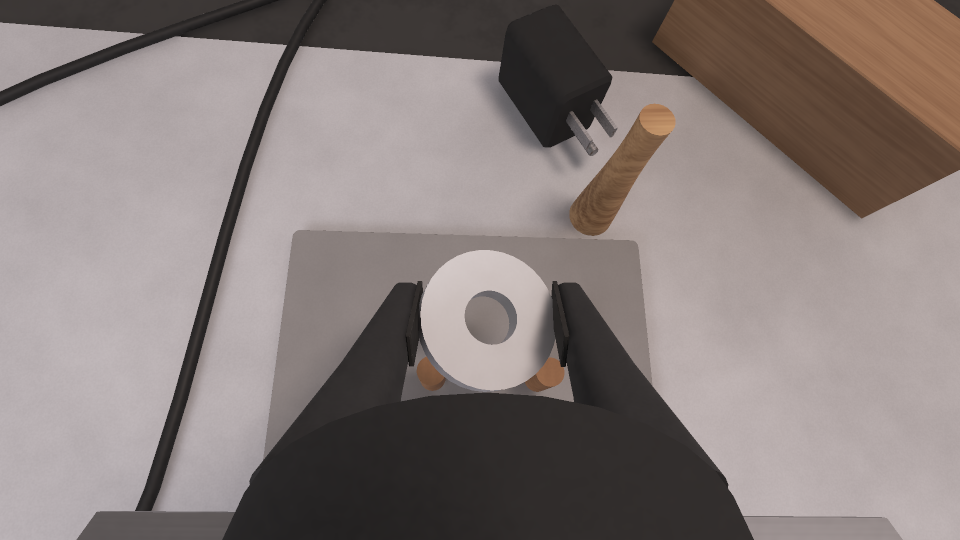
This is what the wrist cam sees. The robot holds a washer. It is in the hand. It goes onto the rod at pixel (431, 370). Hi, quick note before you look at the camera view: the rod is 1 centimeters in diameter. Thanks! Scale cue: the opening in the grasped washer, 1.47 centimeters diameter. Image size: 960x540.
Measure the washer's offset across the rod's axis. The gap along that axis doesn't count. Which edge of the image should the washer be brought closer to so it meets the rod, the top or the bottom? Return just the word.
bottom
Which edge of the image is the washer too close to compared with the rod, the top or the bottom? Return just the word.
top
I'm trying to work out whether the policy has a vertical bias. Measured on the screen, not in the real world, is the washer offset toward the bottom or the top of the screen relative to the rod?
Top
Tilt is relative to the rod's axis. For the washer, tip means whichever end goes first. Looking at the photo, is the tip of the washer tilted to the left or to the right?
To the left.
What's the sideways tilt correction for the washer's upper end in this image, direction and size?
Left, 12°
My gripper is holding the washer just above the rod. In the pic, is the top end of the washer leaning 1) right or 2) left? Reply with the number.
1
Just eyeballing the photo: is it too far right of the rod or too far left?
It's too far right.
